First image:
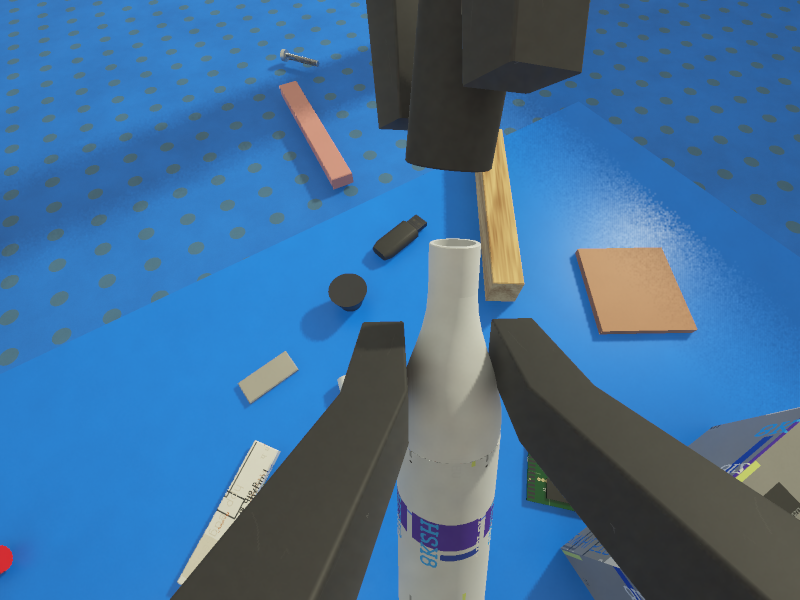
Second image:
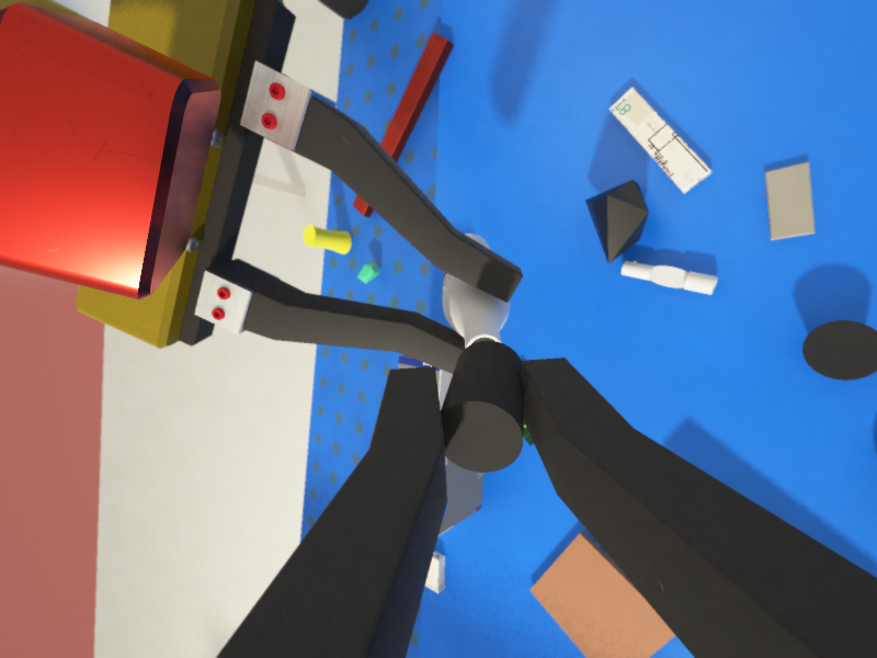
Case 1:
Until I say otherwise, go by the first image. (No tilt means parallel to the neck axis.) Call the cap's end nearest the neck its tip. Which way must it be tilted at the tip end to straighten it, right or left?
right
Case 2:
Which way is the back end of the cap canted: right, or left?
It's canted right.
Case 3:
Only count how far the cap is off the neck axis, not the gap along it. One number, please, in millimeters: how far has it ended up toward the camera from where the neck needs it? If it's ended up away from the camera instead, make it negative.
+1.3 mm
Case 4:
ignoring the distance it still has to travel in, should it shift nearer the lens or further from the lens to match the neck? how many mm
further from the lens, 1.3 mm
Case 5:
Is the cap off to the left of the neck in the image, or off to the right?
It's off to the left.
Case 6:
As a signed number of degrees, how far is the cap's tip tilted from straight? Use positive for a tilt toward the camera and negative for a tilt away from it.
-8°
